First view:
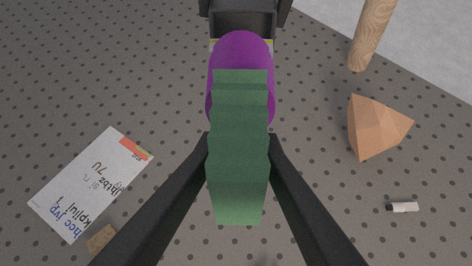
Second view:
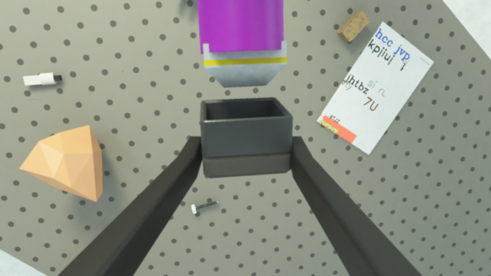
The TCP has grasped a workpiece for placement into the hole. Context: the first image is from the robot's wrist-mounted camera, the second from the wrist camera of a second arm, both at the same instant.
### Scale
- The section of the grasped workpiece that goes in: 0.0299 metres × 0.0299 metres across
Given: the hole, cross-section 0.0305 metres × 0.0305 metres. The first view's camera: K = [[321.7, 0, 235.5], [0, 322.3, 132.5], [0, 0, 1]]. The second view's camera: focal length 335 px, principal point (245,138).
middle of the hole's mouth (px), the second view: (242,107)

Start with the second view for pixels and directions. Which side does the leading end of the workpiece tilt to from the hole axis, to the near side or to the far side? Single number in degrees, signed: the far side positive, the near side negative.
-6

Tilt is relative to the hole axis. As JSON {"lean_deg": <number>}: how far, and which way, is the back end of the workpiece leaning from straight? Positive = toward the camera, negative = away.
{"lean_deg": -6}
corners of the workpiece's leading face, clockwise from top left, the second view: (222,85), (259,83), (265,85), (224,87)
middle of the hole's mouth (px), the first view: (242,39)
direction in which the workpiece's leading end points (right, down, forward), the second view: [0.04, 0.97, 0.22]
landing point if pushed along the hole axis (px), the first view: (241,38)
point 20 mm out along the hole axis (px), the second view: (241,58)
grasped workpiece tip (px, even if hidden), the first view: (241,49)
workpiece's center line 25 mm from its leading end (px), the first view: (240,87)
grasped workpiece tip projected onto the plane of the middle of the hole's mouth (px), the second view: (243,107)
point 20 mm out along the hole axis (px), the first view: (241,63)
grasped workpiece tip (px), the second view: (242,85)
